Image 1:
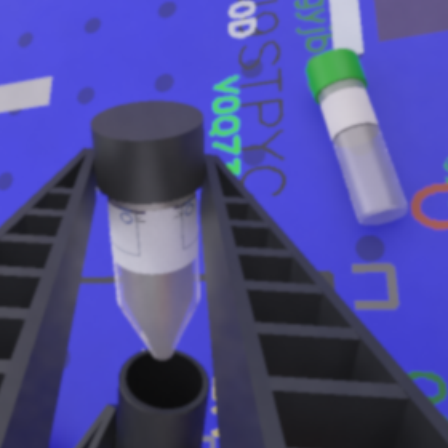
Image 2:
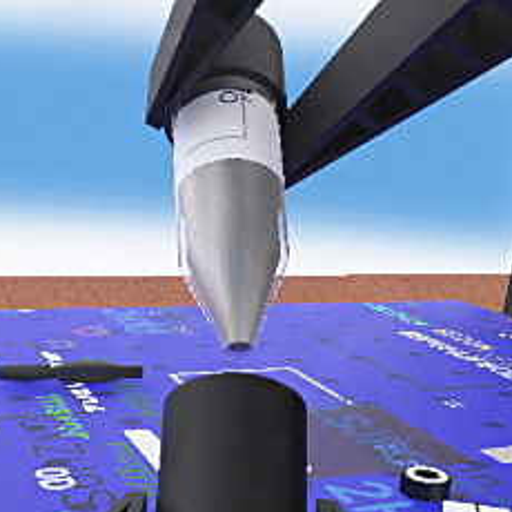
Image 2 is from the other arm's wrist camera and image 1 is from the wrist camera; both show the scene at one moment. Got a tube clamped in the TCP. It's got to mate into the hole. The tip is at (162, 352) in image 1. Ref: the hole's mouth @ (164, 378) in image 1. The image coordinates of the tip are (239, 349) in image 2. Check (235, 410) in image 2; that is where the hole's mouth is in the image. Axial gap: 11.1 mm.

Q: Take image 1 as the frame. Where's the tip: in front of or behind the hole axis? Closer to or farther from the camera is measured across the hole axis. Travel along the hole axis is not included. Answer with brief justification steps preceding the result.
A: Image 1: tip at (162, 352), hole at (164, 378)
Image 2: tip at (239, 349), hole at (235, 410)
Let g be the gap along the axis, d the offset away from image 1's camera, and s the offset to the right in image 1
s ≈ -1.0 mm
In image 1 it looks 6.4 mm out along the axis: 0.71 g + 0.7 d = 6.4
In image 2 it looks 10.7 mm out along the axis: 0.86 g - 0.43 d - 0.26 s = 10.7
Solving: g = 11.1 mm, d = -2.1 mm
Answer: In front
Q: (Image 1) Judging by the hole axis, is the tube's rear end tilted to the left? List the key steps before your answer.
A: Tip at (162, 352)
50 mm back along its center line: (151, 183)
If it were straight, that would be at (175, 183)
The difference has a component of 24.0 px to the left
At about 4.38 px/mm, that's 24.0 / 4.38 = 5.5 mm
Its rear end leans asin(5.5 / 50) = 6° that way, so its tip points to the right
Answer: Yes
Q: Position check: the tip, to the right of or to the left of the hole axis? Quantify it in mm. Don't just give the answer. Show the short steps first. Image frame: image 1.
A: Tip at (162, 352), hole at (164, 378)
Gap along the axis ≈ 11.1 mm
Pushed straight in, it lands at (160, 383)
Its miss has a component of 3.6 px to the left
Scale that way ≈ 3.66 px/mm
Offset = 3.6 / 3.66 = 1.0 mm
Answer: Left, 1.0 mm
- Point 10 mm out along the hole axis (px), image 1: (166, 350)
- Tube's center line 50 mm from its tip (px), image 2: (225, 125)
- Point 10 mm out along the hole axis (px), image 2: (237, 362)
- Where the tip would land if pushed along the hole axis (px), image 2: (236, 403)
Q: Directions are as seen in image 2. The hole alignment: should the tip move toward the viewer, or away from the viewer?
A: Away
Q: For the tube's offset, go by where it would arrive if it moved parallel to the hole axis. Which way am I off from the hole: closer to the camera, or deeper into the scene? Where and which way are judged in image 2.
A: Closer to the camera.
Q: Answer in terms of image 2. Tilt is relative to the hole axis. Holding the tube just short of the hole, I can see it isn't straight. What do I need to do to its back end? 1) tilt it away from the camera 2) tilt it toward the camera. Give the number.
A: 1
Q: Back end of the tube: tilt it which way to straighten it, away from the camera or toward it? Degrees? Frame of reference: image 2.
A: Away from the camera, 4°
